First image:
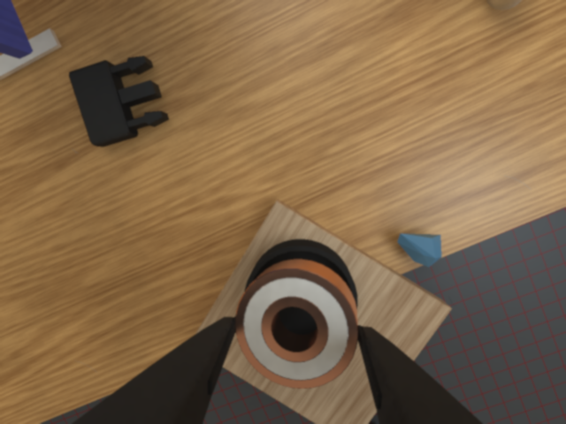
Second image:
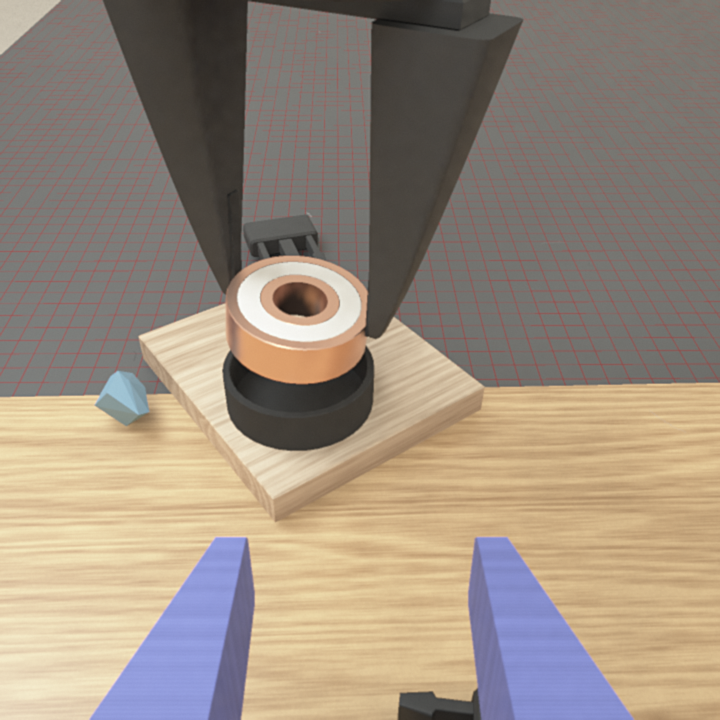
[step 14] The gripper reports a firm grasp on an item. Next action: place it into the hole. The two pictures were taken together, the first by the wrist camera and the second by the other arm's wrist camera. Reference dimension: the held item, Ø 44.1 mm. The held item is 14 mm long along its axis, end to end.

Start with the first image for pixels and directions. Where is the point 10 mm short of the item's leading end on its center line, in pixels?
(295,325)

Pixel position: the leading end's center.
(300,314)

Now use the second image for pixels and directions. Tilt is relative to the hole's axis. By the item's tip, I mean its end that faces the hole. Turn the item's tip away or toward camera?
toward

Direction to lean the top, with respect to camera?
Away from the camera.

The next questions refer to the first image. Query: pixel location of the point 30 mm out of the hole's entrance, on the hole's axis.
(299,335)

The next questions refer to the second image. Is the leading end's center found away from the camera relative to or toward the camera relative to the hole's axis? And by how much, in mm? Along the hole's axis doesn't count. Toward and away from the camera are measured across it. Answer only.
Away, 0.1 mm

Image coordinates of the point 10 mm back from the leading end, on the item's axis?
(299,308)

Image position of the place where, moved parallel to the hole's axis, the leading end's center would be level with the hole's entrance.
(298,364)

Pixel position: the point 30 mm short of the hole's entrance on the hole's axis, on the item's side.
(294,287)

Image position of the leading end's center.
(296,333)

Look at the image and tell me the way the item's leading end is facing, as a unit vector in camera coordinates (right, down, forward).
[-0.14, 0.71, 0.69]

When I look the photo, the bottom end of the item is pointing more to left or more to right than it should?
left

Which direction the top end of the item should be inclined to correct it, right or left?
It should be inclined to the left.

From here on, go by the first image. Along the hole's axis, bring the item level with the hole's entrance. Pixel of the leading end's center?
(300,301)

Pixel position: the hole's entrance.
(300,301)

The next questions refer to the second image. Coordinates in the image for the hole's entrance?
(298,364)

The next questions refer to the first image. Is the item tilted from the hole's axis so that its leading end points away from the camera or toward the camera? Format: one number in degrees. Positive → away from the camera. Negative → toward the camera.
+1
